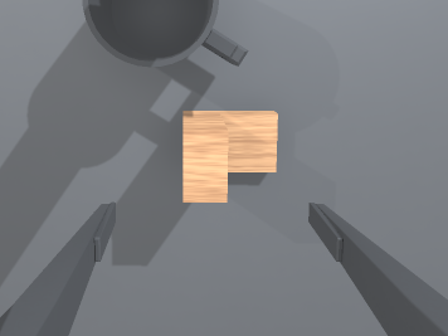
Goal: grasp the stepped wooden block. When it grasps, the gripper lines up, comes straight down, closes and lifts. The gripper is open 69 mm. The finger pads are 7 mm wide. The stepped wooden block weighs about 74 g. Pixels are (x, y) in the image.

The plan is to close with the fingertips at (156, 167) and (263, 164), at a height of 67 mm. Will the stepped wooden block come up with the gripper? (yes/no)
yes
